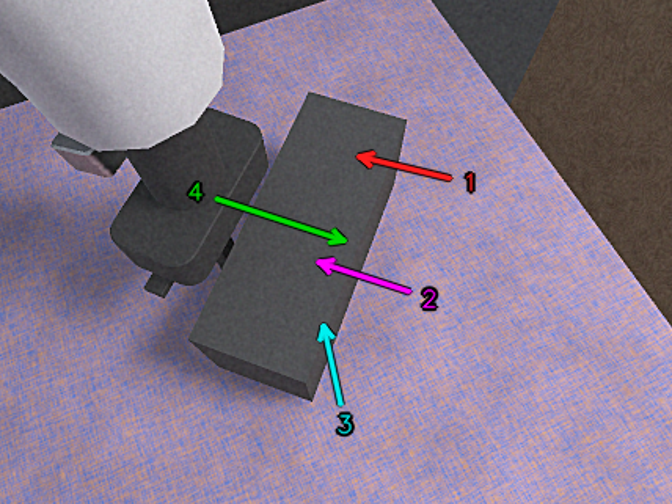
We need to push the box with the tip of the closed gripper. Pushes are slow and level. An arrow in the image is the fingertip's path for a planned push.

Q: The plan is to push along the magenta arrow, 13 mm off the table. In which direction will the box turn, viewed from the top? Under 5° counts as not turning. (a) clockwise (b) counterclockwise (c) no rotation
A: c
